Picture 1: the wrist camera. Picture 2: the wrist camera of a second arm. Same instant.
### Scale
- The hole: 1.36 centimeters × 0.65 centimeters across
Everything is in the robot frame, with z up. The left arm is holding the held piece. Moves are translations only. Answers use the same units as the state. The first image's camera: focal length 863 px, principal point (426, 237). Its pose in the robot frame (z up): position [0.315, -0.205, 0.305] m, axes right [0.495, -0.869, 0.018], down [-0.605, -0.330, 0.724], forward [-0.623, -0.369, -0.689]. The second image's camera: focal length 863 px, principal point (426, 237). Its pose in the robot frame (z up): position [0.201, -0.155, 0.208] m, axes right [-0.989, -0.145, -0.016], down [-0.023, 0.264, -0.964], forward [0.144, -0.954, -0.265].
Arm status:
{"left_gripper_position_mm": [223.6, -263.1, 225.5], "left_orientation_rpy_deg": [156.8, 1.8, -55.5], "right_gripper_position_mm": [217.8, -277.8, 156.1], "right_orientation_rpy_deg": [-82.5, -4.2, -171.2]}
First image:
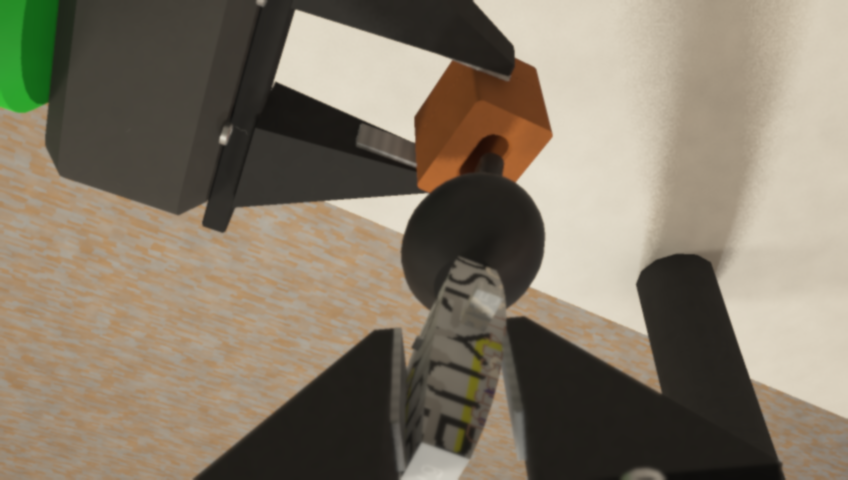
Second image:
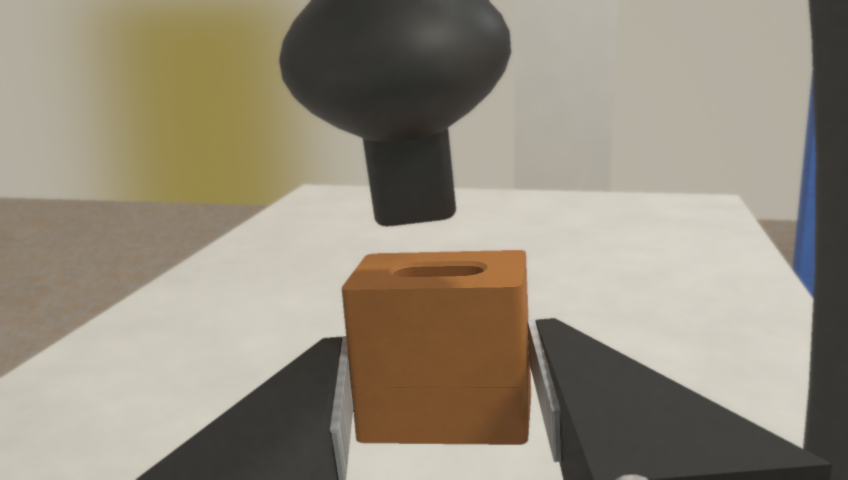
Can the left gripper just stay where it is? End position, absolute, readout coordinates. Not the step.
[223.6, -263.1, 225.5]
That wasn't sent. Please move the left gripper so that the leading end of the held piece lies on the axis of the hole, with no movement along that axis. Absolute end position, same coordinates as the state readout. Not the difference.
[221.2, -265.3, 225.6]
